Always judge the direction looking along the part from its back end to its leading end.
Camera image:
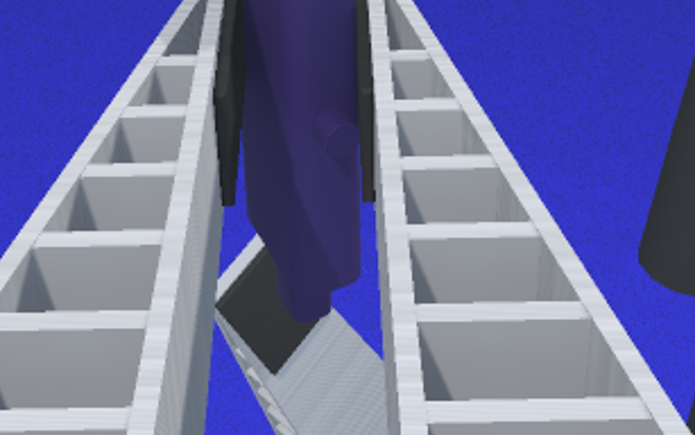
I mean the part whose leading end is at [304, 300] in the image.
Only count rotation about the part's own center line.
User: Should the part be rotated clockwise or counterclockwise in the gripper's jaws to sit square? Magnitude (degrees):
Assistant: clockwise, 24.3°

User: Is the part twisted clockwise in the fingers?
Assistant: no
